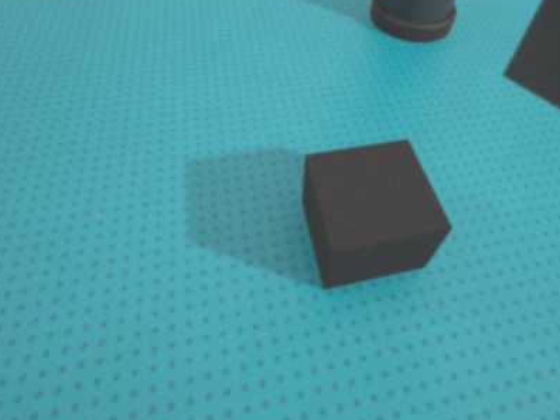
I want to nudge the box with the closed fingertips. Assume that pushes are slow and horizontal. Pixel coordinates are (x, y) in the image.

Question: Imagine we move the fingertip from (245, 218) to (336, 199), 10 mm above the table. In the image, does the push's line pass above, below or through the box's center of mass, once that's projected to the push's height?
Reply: Above it

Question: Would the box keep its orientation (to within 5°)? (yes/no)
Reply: no
